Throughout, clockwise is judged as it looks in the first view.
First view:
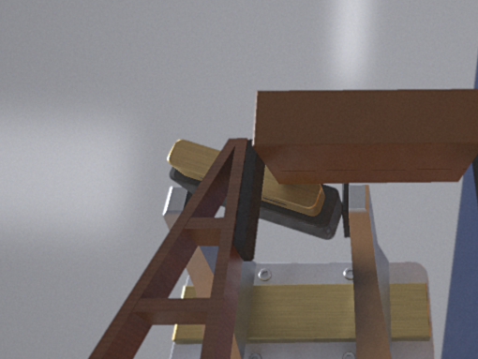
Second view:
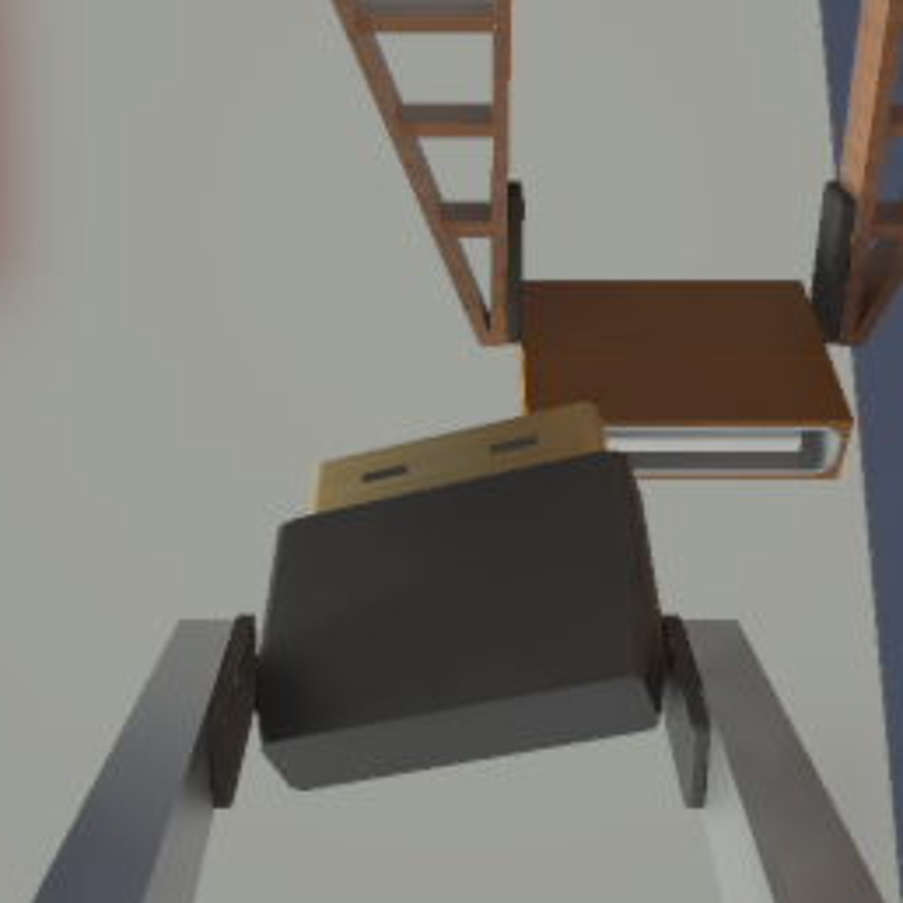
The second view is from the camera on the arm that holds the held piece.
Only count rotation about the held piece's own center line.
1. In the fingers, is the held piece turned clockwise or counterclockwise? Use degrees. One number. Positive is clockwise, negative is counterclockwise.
18
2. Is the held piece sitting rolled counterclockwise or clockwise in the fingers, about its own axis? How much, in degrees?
18° clockwise
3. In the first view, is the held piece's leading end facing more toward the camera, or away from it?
Toward
